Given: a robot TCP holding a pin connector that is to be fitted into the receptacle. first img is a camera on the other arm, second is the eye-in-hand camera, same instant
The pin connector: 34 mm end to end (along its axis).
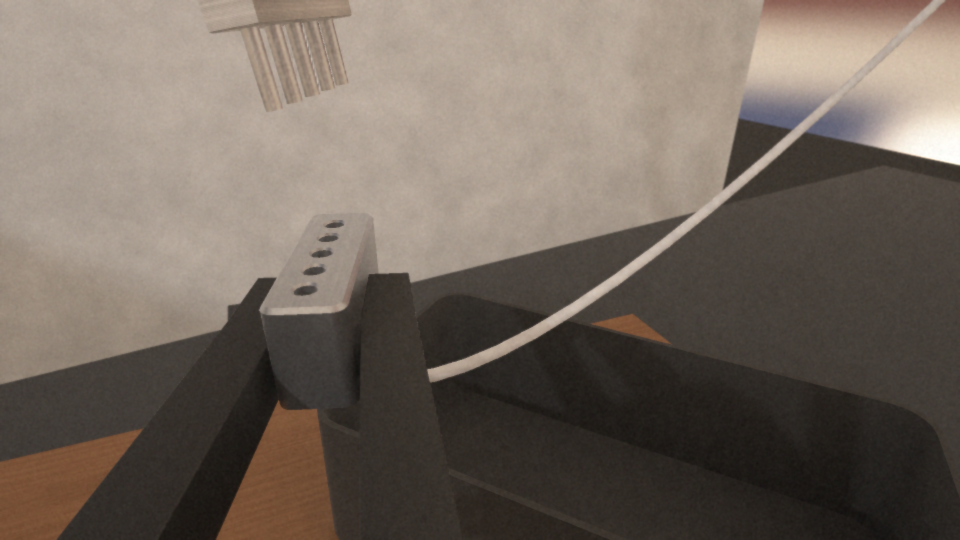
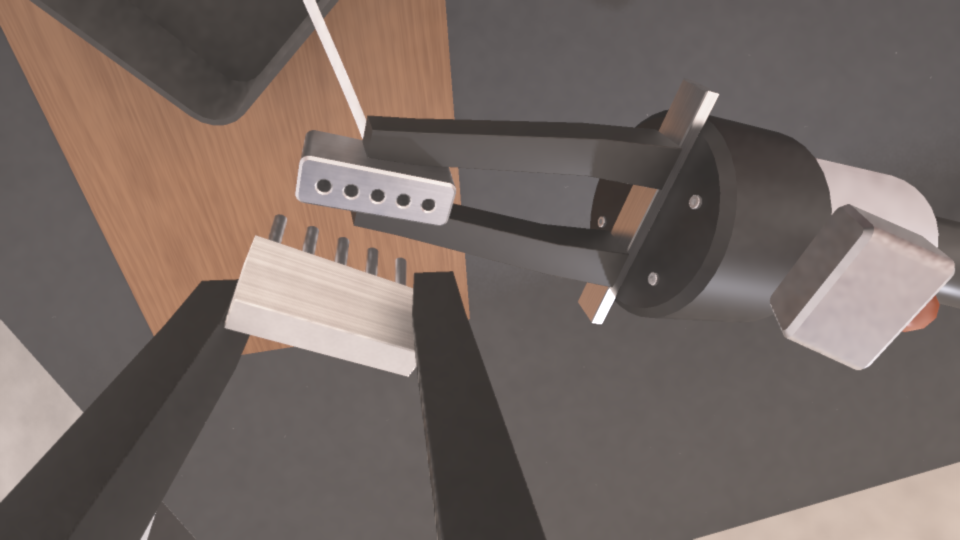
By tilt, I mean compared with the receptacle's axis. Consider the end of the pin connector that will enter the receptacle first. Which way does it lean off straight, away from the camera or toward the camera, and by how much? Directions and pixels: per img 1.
Toward the camera, 4.4°
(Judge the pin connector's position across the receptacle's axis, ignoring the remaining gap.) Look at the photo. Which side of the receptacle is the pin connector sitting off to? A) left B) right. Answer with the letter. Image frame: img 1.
B
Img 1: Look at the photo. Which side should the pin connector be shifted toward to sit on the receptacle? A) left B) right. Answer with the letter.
A
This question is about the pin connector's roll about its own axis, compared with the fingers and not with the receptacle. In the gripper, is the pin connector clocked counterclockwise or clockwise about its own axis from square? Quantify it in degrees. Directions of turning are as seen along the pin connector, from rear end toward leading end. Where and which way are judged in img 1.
29.4° clockwise
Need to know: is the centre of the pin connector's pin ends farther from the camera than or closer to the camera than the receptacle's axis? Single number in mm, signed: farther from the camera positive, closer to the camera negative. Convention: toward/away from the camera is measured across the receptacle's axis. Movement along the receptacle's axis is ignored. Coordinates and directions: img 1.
+9.5
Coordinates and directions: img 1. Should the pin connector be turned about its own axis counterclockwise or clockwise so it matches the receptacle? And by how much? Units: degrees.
12.4° counterclockwise
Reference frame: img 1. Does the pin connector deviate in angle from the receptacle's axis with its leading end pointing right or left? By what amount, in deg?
8.0° right
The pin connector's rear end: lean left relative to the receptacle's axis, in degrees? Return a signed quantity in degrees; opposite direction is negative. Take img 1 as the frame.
+8.0
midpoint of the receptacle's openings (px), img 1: (321, 252)
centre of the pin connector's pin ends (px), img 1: (312, 95)
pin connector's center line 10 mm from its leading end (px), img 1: (297, 42)
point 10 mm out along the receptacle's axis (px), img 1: (315, 207)
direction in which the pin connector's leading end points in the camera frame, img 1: [0.16, 0.90, 0.41]
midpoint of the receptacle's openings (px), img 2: (377, 196)
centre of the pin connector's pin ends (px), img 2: (343, 241)
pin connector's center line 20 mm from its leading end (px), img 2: (335, 296)
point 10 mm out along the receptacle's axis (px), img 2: (378, 212)
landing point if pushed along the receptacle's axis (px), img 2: (345, 189)
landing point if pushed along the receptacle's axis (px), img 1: (331, 234)
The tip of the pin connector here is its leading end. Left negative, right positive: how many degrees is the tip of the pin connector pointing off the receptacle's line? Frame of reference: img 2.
4.0°
